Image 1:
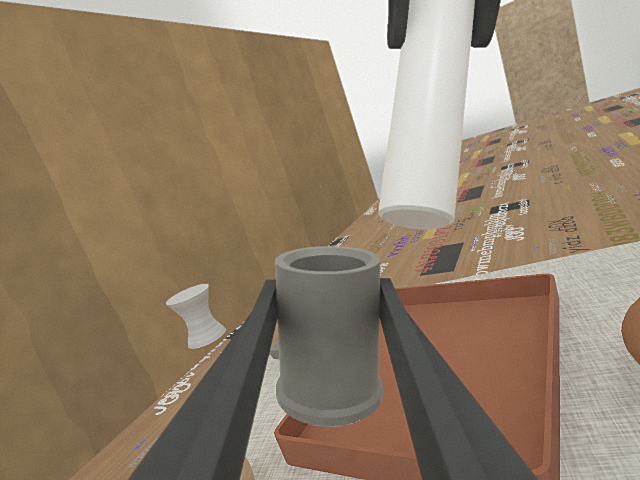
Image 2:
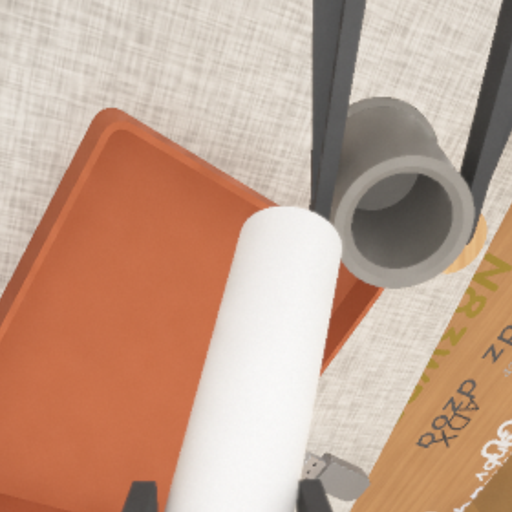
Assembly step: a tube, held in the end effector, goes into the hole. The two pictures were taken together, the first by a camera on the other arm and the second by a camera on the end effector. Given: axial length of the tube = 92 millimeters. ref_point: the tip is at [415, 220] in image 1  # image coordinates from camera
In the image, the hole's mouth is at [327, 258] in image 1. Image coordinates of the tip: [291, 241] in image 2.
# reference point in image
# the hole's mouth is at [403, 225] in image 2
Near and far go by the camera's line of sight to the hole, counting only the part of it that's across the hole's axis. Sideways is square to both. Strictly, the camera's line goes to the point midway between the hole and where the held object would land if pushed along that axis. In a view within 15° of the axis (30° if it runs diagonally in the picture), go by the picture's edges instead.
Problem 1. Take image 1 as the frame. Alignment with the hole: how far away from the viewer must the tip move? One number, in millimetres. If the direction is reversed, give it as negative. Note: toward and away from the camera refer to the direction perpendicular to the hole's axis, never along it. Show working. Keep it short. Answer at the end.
Image 1: tip at [415, 220], hole at [327, 258]
Image 2: tip at [291, 241], hole at [403, 225]
Let g be the gap along the axis, d the offset away from image 1's camera, and s the offset to the right in image 1
s ≈ 26.7 mm
In image 1 it looks 11.4 mm out along the axis: 0.96 g + 0.26 d - 0.03 s = 11.4
In image 2 it looks -22.8 mm across the axis (right is positive): -0.67 d - 0.75 s = -22.8
Solving: g = 11.6 mm, d = 4.1 mm
So: -4.1
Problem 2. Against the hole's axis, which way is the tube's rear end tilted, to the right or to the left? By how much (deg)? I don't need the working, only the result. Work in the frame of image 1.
right, 7°
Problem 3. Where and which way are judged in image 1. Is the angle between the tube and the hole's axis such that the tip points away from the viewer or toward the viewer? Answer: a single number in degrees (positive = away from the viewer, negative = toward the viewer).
-26
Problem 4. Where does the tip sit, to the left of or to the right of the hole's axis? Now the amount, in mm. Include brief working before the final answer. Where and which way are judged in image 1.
Tip at [415, 220], hole at [327, 258]
Gap along the axis ≈ 11.5 mm
Pushed straight in, it lands at [413, 256]
Its miss has a component of 86.2 px to the right
Scale that way ≈ 3.23 px/mm
Offset = 86.2 / 3.23 = 26.7 mm
So: right, 26.7 mm
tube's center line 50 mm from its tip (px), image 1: [431, 76]
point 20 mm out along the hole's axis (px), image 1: [326, 194]
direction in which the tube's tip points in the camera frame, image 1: [-0.16, 0.97, -0.20]
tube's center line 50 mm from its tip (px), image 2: [246, 435]
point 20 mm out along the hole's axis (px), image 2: [420, 262]
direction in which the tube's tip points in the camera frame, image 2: [0.21, -0.85, 0.48]
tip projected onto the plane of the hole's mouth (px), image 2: [288, 221]
